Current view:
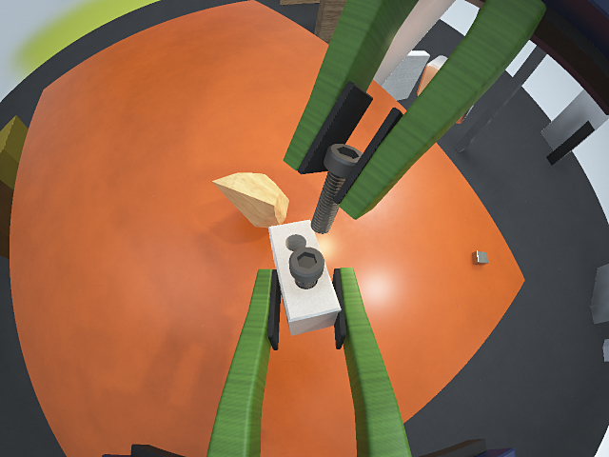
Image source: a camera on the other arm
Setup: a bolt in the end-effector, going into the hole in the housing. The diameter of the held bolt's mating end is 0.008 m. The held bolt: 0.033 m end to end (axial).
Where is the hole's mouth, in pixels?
(295, 242)
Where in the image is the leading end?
(320, 226)
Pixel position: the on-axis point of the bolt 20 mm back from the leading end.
(335, 186)
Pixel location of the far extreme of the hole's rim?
(296, 234)
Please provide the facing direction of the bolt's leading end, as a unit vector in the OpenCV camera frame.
[-0.21, 0.66, 0.72]
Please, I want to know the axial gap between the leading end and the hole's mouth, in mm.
13.2
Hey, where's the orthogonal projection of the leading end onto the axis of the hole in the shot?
(295, 222)
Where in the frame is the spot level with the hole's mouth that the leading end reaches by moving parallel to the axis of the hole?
(318, 246)
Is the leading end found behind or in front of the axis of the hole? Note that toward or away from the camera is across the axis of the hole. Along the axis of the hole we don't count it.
In front
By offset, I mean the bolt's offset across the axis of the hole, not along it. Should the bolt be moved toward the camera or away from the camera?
away from the camera
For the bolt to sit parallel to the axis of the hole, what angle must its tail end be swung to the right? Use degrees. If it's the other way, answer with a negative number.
-11
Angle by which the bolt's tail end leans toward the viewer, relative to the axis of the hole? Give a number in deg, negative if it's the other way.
-4
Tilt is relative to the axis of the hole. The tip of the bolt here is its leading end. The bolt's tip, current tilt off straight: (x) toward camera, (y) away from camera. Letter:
x
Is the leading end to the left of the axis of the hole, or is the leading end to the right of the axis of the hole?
Right
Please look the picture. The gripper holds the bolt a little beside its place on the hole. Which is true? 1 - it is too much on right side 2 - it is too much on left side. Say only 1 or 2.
1
